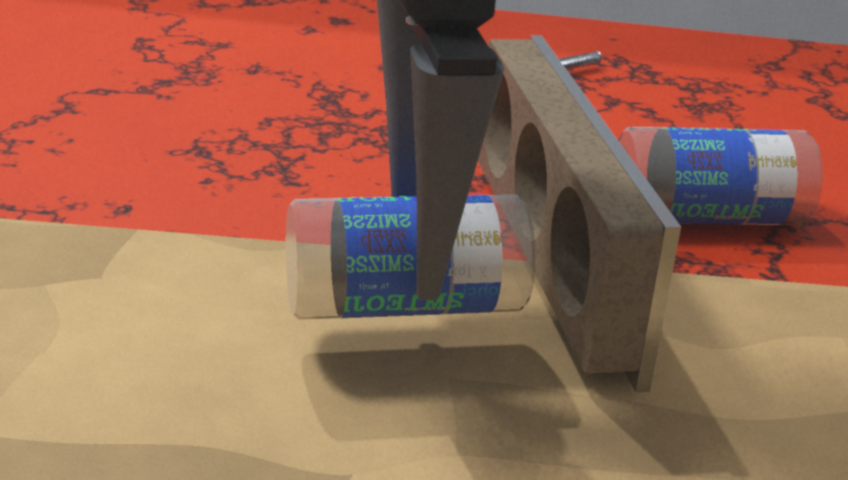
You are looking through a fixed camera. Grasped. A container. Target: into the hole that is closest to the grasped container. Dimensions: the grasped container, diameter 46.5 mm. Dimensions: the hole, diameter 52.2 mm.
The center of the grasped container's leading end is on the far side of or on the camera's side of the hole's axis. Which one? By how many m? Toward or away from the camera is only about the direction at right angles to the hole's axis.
Camera's side, 0.0020 m
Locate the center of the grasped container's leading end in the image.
(520, 252)
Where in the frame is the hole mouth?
(569, 251)
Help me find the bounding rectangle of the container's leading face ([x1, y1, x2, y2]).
[506, 199, 535, 305]
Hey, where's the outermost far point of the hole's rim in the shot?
(550, 251)
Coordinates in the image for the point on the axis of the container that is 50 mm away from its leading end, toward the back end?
(396, 256)
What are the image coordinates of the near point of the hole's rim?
(589, 250)
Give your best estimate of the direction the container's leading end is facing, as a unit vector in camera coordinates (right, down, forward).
[0.98, -0.03, 0.20]
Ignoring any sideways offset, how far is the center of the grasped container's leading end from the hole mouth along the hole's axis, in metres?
0.0207 m
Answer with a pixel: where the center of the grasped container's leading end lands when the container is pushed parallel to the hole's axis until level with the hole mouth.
(570, 251)
